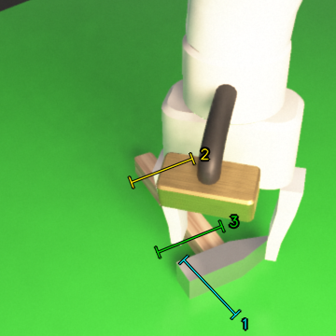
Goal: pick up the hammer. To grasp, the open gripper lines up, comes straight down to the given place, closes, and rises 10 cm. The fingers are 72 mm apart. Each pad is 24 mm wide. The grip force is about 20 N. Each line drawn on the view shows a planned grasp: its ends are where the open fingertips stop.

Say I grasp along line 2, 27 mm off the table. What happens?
The fingers miss it, and close on air.
